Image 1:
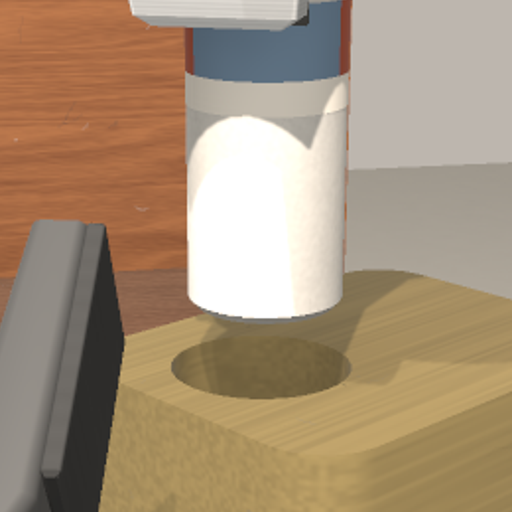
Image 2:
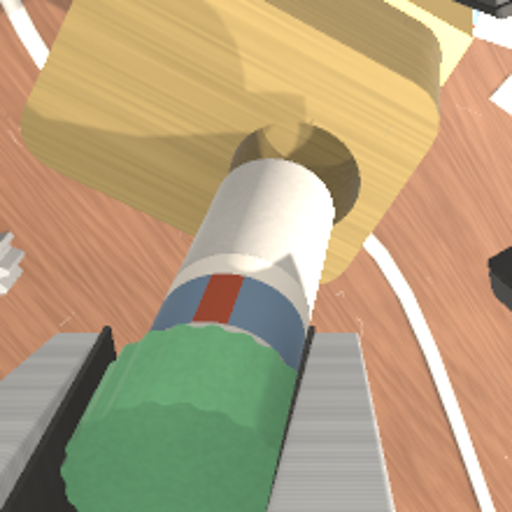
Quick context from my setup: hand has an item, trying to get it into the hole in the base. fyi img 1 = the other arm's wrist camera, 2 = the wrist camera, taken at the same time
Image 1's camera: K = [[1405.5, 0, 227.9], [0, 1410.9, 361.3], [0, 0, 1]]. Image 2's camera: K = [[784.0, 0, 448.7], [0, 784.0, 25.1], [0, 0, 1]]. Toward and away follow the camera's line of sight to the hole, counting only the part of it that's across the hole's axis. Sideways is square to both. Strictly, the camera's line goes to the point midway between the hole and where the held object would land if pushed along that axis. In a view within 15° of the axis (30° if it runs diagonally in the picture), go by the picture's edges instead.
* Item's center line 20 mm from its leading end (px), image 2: (244, 294)
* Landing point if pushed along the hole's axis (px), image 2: (285, 178)
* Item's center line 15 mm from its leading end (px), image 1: (266, 175)
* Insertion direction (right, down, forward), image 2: [0.01, -0.37, 0.93]
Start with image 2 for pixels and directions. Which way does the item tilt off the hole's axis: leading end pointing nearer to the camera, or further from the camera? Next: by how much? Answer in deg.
0 deg
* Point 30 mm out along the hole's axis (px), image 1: (262, 111)
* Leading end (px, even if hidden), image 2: (276, 205)
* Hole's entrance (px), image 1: (261, 365)
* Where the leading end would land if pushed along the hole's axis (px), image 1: (264, 361)
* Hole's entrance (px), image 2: (295, 179)
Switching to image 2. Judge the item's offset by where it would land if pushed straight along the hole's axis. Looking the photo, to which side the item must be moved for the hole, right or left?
Right
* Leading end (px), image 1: (265, 301)
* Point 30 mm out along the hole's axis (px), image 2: (250, 308)
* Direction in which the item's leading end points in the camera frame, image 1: [0.00, 0.94, 0.35]
